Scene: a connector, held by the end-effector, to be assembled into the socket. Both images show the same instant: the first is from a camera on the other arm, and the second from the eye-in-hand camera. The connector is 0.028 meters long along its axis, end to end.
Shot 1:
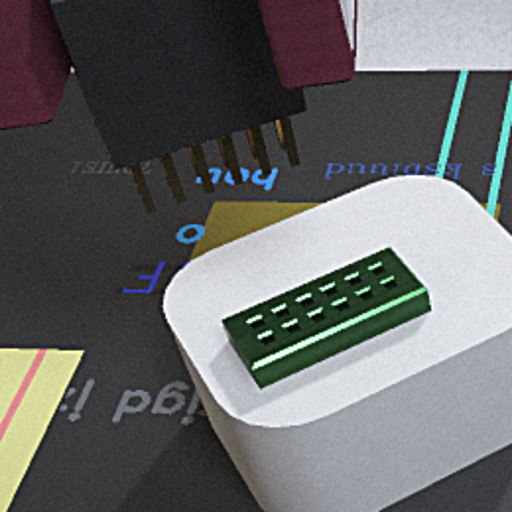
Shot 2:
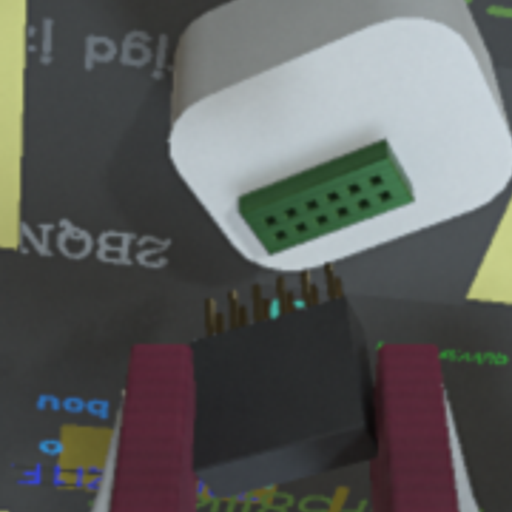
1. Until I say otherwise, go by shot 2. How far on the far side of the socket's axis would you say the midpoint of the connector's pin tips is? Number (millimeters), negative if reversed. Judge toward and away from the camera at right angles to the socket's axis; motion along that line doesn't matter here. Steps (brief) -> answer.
Shot 2: leading end at x=272, y=289, socket at x=326, y=209
Shot 1: leading end at x=219, y=177, socket at x=324, y=302
Let g be the gap along the axis, d the offset away from shot 2's camera, and s the offset to the right in shot 2
s ≈ -8.4 mm
In shot 2 it looks 10.4 mm out along the axis: 0.68 g + 0.73 d + 0.03 s = 10.4
In shot 1 it looks 17.0 mm out along the axis: 0.76 g - 0.64 d - 0.1 s = 17.0
Solving: g = 18.8 mm, d = -2.9 mm
Answer: -2.9

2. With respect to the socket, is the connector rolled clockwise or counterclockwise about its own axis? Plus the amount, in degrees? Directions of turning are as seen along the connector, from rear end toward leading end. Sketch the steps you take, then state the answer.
Across its leading end, its midline runs from x=211, y=308 to x=336, y=270
Matched to the socket, that would run from x=213, y=312 to x=334, y=266
So it's rolled about 5° clockwise
Answer: clockwise, 5 degrees

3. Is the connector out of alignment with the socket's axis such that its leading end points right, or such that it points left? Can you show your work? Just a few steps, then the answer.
Leading end at x=272, y=289
20 mm back along its center line: x=283, y=411
If it were straight, that would be at x=276, y=407
The difference has a component of 6.2 px right
At about 7.98 px/mm, that's 6.2 / 7.98 = 0.8 mm
Its rear end leans asin(0.8 / 20) = 2° that way, so its leading end points left
Answer: left

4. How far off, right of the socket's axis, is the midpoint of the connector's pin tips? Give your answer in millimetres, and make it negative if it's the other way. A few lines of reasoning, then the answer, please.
Leading end at x=272, y=289, socket at x=326, y=209
Gap along the axis ≈ 18.8 mm
Pushed straight in, it lands at x=269, y=197
Its miss has a component of 56.1 px left
Scale that way ≈ 6.65 px/mm
Offset = 56.1 / 6.65 = 8.4 mm
Answer: -8.4

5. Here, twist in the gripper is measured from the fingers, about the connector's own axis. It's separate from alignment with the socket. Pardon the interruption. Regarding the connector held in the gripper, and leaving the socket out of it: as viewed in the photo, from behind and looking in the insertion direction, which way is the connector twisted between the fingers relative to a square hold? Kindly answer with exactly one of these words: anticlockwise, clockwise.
anticlockwise

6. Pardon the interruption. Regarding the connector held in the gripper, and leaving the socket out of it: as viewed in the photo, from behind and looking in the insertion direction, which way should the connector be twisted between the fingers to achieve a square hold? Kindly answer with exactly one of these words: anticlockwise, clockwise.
clockwise

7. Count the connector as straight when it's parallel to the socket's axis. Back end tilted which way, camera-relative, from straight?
Away from the camera.

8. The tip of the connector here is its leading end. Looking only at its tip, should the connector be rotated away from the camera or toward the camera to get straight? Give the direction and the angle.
Away from the camera, 3°
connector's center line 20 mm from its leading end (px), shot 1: x=173, y=22
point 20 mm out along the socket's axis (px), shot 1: x=288, y=173
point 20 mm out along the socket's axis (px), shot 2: x=335, y=307
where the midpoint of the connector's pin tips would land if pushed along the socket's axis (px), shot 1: x=259, y=296

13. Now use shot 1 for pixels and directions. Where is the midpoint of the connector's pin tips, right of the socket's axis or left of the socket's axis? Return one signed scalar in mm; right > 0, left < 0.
-7.8

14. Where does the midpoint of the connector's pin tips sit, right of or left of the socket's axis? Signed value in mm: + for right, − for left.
-7.8
